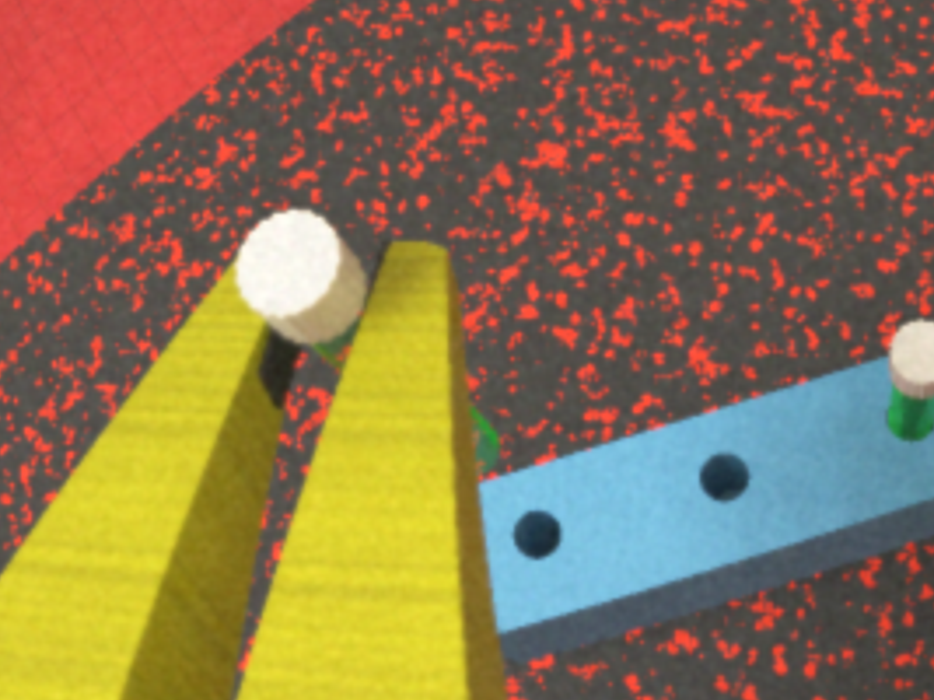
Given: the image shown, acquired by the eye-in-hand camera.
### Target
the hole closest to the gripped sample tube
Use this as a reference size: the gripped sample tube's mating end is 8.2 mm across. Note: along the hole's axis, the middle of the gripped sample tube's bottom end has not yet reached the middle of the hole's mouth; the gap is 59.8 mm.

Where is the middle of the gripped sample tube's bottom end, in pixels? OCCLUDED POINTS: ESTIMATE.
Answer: (471, 449)

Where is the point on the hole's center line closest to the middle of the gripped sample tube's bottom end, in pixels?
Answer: (443, 450)

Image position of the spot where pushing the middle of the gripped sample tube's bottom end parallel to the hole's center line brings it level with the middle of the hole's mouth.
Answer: (559, 533)

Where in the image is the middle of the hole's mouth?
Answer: (537, 534)

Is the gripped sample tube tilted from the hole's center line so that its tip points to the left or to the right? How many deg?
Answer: 0.0°

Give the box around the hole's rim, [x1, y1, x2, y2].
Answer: [513, 510, 561, 559]

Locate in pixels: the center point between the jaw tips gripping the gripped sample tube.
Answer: (352, 257)

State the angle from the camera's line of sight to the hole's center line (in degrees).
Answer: 16.6°

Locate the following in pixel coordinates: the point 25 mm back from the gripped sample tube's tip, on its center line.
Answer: (417, 396)

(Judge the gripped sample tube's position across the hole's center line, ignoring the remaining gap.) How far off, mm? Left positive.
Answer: -4.0 mm
